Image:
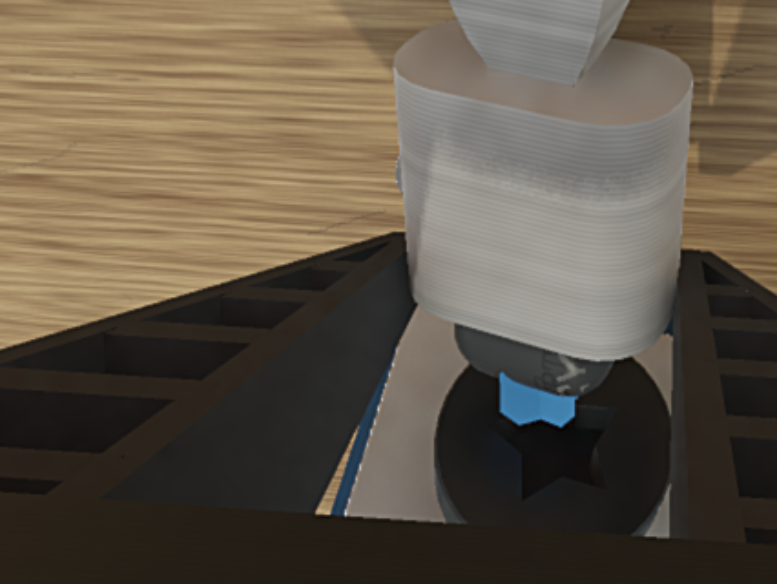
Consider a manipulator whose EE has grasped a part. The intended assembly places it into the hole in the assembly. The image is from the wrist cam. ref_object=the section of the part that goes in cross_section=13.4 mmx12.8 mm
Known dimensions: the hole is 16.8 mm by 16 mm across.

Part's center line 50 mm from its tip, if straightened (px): [587, 156]
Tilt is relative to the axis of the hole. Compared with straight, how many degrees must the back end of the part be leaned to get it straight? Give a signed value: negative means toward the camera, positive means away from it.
-20.4°
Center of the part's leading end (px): [543, 404]
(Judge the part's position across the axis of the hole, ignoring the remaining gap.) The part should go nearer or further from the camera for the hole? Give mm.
Nearer, 0.8 mm.
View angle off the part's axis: 44.7°
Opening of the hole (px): [557, 437]
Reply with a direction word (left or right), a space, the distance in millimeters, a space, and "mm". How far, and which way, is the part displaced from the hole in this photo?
left 2.4 mm
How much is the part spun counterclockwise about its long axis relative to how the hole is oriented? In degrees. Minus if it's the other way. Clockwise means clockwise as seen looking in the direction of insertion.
-14.0
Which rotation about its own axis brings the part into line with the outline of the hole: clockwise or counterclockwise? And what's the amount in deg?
Counterclockwise, 14.0°
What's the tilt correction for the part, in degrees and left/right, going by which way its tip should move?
8.0° left
